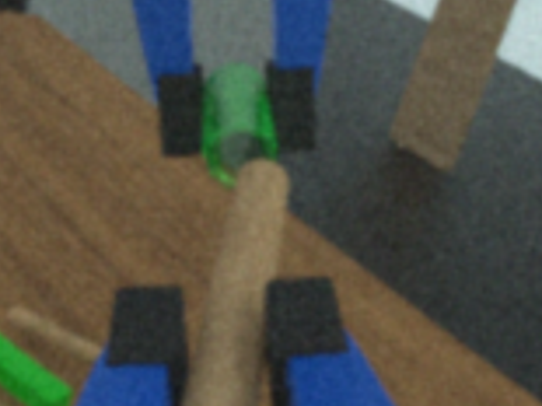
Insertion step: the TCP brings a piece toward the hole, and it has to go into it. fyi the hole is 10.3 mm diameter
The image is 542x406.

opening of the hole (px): (241, 158)
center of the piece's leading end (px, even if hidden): (262, 180)
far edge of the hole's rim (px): (244, 182)
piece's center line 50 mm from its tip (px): (235, 326)
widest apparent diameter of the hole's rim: 52 px
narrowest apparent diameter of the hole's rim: 47 px
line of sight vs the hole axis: 24°
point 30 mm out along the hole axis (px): (249, 231)
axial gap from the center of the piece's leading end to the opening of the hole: 6.0 mm
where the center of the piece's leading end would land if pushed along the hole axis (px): (261, 167)
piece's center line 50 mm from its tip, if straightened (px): (284, 327)

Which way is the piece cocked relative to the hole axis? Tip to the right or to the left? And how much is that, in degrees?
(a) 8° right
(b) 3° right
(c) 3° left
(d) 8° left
a

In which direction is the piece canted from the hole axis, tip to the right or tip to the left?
right

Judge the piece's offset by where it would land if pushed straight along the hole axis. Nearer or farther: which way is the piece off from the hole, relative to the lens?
Farther

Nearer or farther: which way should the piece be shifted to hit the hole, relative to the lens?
Nearer
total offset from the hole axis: 4.4 mm
